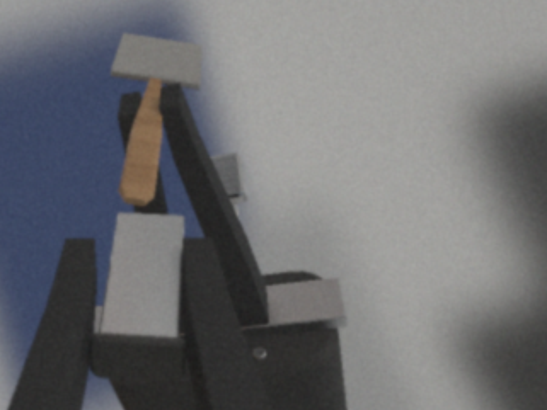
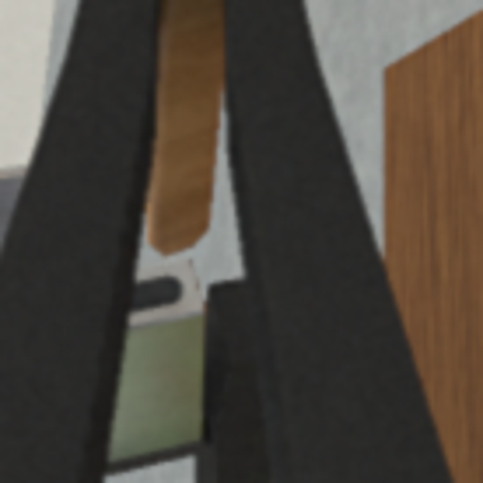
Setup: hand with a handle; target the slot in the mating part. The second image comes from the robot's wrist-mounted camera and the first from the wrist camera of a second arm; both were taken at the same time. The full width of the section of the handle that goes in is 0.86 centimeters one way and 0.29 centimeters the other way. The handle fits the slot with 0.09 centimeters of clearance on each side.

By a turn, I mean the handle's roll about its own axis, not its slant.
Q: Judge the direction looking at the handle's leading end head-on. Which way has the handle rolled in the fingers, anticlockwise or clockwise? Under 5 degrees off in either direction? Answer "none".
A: clockwise
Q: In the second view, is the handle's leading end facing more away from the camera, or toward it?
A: away
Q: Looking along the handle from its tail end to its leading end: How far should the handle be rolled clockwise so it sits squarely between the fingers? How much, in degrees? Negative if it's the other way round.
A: 22
